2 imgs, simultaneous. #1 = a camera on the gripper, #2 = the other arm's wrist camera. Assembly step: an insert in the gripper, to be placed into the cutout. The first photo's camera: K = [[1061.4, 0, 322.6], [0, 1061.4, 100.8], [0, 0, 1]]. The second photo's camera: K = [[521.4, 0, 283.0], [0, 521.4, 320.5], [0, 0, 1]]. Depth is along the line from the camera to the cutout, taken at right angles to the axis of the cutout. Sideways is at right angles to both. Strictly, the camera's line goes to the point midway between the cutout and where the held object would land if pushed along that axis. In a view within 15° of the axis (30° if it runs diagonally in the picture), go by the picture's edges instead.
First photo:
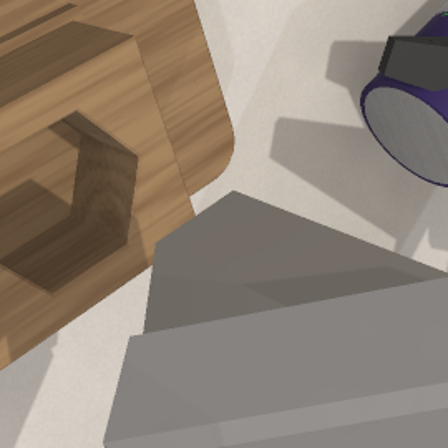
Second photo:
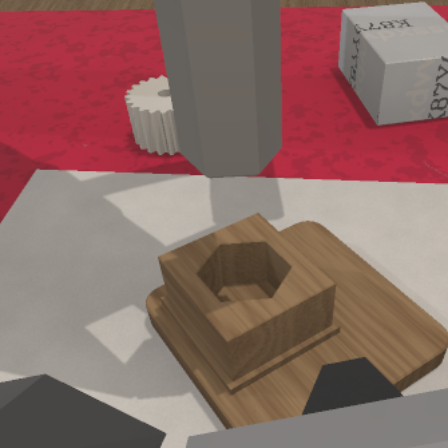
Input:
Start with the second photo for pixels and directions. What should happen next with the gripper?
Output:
It's lined up and straight, so push it straight in.
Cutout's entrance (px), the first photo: (66, 203)
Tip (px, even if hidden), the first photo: (213, 283)
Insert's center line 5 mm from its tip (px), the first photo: (237, 294)
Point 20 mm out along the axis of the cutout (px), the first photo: (137, 238)
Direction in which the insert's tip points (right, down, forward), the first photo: [-0.68, -0.18, 0.71]
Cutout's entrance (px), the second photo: (244, 269)
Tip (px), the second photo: (231, 154)
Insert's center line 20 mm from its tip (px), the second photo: (224, 75)
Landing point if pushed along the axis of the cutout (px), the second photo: (242, 267)
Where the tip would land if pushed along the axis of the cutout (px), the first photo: (60, 207)
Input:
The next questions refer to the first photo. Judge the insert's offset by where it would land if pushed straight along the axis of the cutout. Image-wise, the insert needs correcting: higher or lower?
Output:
Higher
